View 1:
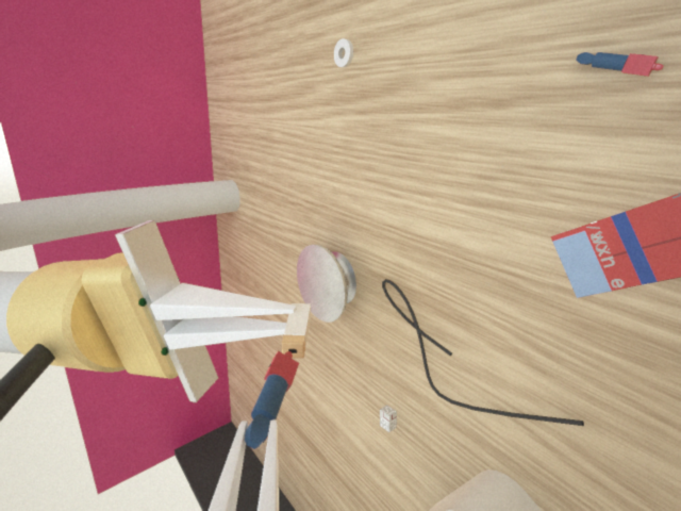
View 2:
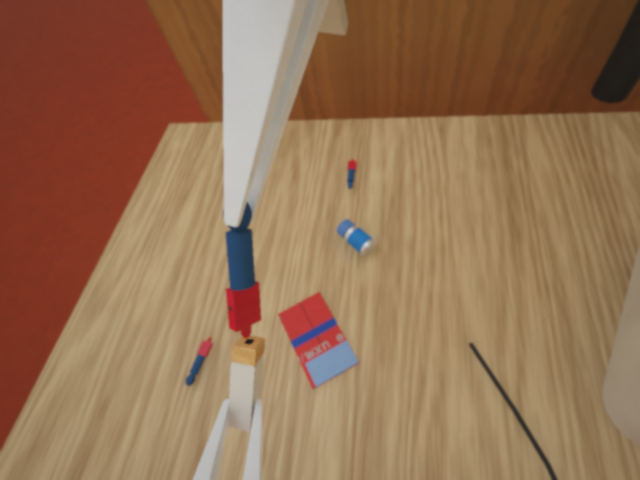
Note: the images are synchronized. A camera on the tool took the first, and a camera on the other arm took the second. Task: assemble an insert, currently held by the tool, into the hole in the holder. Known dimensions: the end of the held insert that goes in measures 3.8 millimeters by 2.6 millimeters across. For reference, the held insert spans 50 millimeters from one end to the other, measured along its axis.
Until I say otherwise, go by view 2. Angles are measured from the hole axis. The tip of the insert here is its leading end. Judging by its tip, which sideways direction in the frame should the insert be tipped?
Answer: Left

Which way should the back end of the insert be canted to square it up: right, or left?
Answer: It should be canted right.

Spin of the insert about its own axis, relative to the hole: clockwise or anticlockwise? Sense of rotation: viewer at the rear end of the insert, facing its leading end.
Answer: clockwise

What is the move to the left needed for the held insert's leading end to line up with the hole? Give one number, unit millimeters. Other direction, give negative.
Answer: -1

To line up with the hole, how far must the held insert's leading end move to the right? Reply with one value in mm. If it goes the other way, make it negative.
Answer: +1

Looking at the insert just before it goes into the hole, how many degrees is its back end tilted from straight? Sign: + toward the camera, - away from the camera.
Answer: +3°

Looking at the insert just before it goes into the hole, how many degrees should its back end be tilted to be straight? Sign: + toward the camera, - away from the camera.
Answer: -3°

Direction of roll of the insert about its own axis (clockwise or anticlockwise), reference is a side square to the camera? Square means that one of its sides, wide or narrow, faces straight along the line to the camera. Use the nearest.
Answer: anticlockwise

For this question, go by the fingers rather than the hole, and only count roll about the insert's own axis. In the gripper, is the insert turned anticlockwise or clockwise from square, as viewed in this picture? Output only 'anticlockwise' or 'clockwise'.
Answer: clockwise

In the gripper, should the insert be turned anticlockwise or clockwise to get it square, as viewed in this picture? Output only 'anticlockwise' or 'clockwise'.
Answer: anticlockwise
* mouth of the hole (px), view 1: (292, 351)
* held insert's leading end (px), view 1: (289, 353)
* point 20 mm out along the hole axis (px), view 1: (285, 384)
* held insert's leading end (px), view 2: (246, 336)
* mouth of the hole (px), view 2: (249, 341)
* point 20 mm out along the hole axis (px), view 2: (252, 289)
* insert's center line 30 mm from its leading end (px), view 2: (240, 256)
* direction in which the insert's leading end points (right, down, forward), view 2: [0.01, 0.96, 0.27]
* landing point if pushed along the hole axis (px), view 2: (246, 342)
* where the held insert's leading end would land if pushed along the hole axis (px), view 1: (290, 349)

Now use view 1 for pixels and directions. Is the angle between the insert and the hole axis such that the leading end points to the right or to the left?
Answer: right

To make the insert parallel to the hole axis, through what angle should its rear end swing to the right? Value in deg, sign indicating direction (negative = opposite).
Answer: +6
